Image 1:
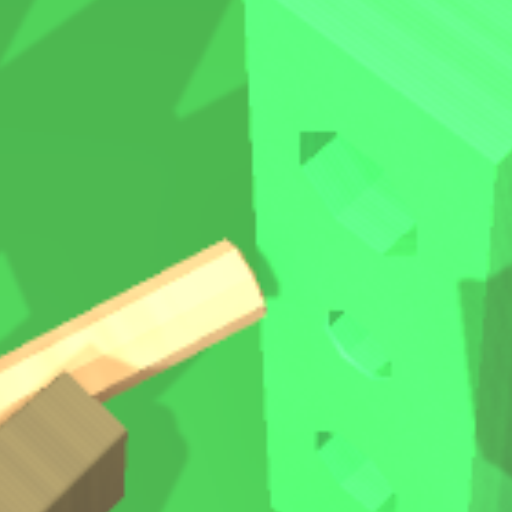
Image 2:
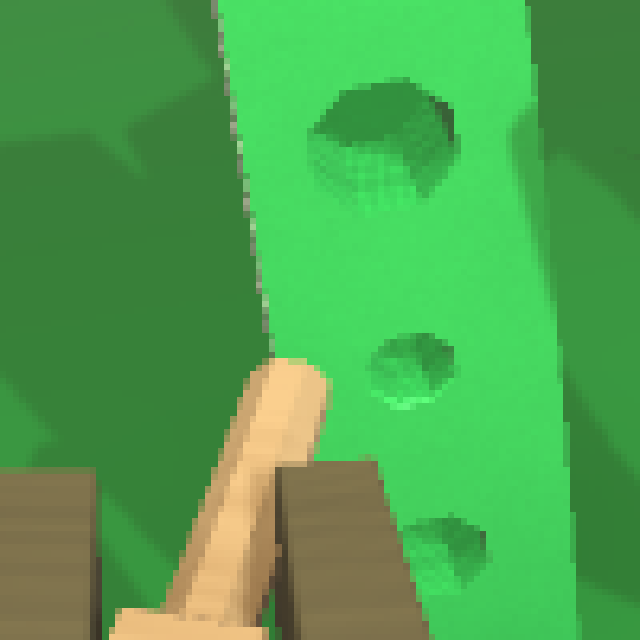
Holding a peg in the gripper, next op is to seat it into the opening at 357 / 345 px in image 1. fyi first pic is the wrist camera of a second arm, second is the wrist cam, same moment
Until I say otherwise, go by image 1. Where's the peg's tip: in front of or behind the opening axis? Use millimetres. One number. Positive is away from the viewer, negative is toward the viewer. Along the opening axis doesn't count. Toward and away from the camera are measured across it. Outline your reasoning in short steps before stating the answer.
Image 1: tip at (247, 276), opening at (357, 345)
Image 2: tip at (290, 387), opening at (411, 370)
Let g be the gap along the axis, d the offset away from image 1's camera, and s the offset downward in image 1
s ≈ -11.6 mm
In image 1 it looks 3.0 mm out along the axis: 0.93 g + 0.37 d + 0.01 s = 3.0
In image 2 it looks -11.2 mm across the axis (right is positive): -0.51 d + 0.86 s = -11.2
Solving: g = 2.4 mm, d = 2.4 mm
=> 2.4
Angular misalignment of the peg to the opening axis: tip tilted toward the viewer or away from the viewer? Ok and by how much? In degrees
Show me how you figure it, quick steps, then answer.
If it were straight, the peg would be seen about 69° from end-on
It's seen about 81° from end-on
Its tail end leans 81 - 69 = 12° away from the viewer, so its tip points toward the viewer
=> 12 degrees toward
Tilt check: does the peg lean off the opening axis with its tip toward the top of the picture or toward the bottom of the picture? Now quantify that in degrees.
14 degrees down
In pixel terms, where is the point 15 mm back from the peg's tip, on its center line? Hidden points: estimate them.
(106, 351)
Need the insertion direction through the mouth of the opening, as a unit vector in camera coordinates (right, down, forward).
[0.69, -0.64, 0.33]
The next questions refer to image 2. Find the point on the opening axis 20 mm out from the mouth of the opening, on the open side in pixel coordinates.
(448, 489)
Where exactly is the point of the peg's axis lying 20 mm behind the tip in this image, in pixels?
(243, 529)
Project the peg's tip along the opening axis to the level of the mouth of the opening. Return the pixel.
(288, 373)
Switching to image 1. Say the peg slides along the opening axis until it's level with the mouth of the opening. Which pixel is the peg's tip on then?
(265, 260)
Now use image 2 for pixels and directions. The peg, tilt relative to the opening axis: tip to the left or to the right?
right
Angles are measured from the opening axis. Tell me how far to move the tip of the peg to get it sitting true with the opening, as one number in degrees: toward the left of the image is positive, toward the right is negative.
18°
